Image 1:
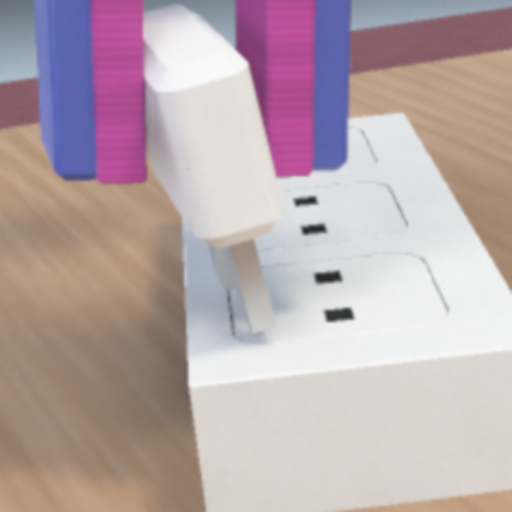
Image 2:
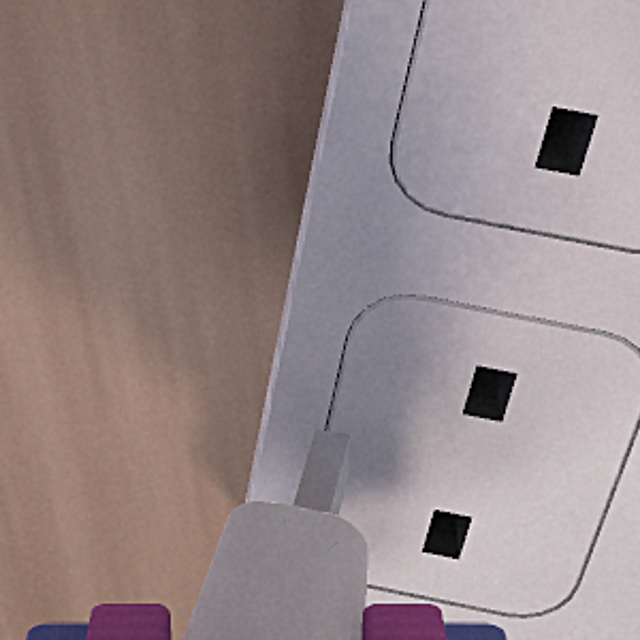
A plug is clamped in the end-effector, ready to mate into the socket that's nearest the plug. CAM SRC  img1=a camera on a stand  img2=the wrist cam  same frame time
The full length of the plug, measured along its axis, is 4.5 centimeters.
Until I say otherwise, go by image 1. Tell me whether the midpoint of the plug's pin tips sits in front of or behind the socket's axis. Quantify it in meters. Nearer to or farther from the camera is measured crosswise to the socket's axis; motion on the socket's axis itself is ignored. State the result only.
in front, 0.010 m

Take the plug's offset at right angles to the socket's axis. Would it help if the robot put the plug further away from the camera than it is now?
Yes

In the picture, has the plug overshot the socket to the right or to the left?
It has overshot to the left.

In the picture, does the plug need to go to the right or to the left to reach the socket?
It needs to go to the right.

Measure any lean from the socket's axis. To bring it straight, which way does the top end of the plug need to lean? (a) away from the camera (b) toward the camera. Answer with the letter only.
a

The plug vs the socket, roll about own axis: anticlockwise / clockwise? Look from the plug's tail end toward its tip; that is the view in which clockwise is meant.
anticlockwise

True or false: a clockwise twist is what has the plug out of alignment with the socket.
False
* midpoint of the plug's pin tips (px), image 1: (246, 303)
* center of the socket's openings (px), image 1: (333, 295)
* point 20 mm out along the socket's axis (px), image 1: (321, 180)
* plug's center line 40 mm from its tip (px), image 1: (183, 68)
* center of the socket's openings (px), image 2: (467, 466)
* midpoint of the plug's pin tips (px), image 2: (331, 518)
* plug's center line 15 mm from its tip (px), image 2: (305, 621)
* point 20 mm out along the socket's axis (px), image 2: (482, 599)
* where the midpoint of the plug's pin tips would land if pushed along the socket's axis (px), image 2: (332, 500)
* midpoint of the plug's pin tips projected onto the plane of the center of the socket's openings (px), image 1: (248, 321)
